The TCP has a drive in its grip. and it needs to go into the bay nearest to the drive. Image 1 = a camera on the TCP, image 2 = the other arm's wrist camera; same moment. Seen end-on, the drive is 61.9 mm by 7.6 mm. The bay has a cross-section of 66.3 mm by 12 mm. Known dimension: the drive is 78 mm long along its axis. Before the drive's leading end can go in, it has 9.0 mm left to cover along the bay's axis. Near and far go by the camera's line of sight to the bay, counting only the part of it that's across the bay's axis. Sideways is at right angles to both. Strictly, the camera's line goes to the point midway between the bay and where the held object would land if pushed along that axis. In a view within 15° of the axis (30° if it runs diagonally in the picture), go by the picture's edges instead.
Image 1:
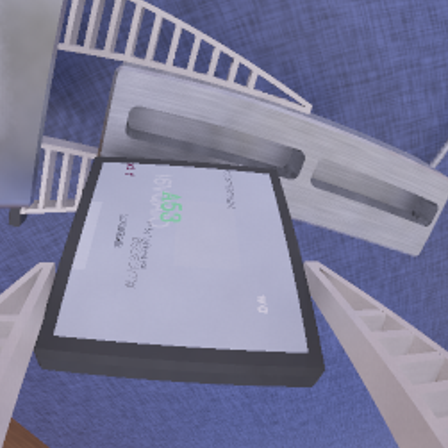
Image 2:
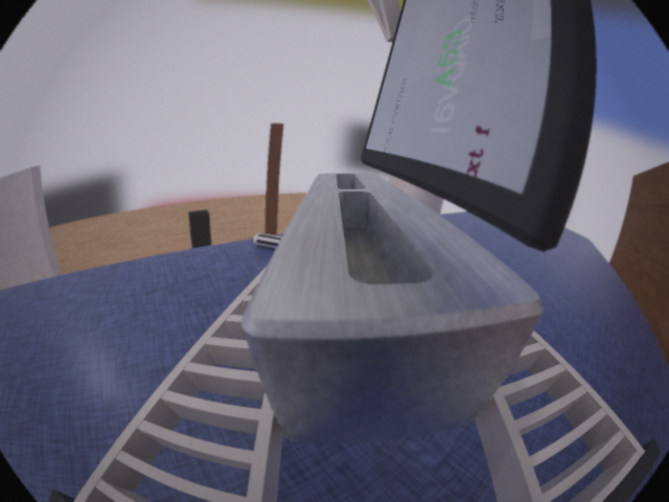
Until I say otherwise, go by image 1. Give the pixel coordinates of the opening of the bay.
[219, 142]

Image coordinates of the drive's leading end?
[186, 168]

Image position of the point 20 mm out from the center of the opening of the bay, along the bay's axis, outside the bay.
[228, 158]

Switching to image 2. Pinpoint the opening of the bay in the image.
[365, 213]

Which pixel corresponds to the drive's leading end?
[418, 185]

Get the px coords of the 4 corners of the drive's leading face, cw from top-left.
[363, 164], [377, 168], [544, 252], [527, 246]

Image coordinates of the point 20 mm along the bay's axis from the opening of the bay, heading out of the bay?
[366, 133]

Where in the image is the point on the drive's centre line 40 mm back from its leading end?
[459, 25]

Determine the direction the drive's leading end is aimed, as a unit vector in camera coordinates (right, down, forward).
[-0.24, 0.88, 0.40]

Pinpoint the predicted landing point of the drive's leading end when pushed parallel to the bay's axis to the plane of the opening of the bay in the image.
[414, 226]

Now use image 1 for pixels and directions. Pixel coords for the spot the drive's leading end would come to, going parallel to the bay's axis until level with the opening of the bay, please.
[184, 160]

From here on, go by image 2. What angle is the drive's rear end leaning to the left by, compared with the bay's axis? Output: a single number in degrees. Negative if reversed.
-14

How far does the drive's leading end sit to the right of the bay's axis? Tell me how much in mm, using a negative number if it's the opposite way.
11.8

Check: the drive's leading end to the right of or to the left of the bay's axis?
right

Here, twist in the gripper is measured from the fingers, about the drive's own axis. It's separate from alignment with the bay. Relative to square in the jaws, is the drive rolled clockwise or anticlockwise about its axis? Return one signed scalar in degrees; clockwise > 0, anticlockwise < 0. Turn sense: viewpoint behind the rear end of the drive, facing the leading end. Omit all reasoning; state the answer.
1

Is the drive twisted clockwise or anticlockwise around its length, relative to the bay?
anticlockwise

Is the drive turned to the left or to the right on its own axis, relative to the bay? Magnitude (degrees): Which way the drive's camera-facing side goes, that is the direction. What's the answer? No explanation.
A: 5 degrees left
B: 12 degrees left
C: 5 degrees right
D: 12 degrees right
D

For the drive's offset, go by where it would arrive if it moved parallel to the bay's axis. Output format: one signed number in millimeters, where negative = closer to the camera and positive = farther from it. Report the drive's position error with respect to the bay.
-7.6
